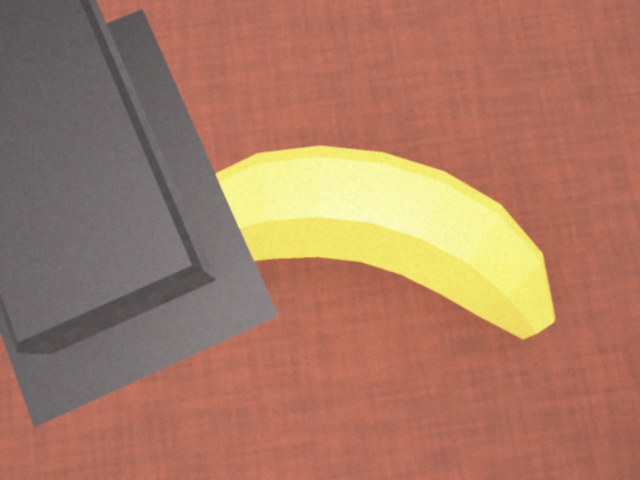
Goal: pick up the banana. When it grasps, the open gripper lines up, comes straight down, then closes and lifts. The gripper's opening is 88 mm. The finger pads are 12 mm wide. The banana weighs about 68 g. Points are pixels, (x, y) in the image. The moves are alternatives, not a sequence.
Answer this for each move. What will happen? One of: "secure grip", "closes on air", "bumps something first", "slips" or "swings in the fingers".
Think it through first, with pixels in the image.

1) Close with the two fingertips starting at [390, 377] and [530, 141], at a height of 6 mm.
Way in: clear.
The fingers overlap it by 23 mm from their tips.
Width at the pads: 32 mm
Once gripped, the pads press on it head-on.
Weight: about 68 g
Center of mass: [368, 224], 31 mm horizontally from the middle of where it's gripped
The pads can hold that.
Answer: secure grip

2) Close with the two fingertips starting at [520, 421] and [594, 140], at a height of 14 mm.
Way in: clear.
The fingers overlap it by 5 mm from their tips.
They meet a corner or a slope.
That's too steep for friction to hold.
Answer: slips

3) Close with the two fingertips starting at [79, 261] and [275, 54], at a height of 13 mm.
Way in: clear.
Between the pads: nothing. They close 5 mm to the side of it.
Answer: closes on air

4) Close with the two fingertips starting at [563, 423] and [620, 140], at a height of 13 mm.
Way in: clear.
Between the pads: nothing. They close 5 mm to the side of it.
Answer: closes on air
